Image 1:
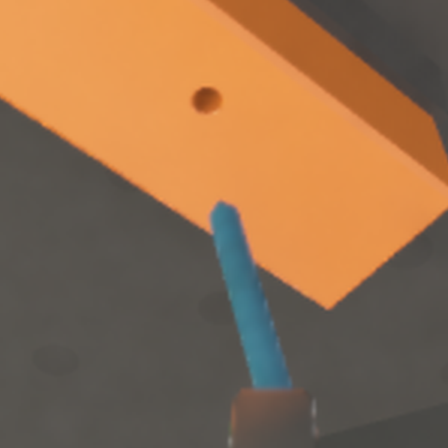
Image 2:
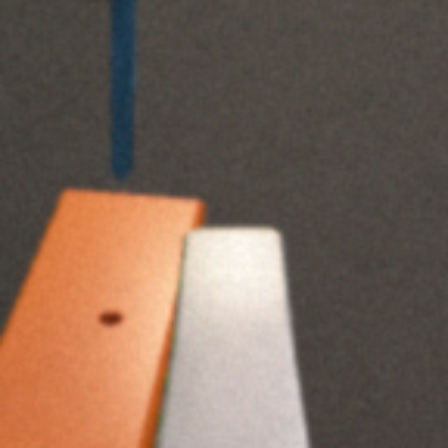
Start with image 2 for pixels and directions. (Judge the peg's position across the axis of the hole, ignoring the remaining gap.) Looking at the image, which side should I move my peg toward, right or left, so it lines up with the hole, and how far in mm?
Left, 2.6 mm
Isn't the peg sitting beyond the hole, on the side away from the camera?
Yes
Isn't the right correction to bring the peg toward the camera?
Yes
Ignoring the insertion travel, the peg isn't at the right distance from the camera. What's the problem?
It's too far from the camera.
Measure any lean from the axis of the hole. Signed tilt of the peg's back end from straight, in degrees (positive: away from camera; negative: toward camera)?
-8°
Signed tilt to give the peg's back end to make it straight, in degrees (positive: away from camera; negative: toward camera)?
+8°
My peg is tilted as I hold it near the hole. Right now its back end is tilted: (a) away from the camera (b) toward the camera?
b
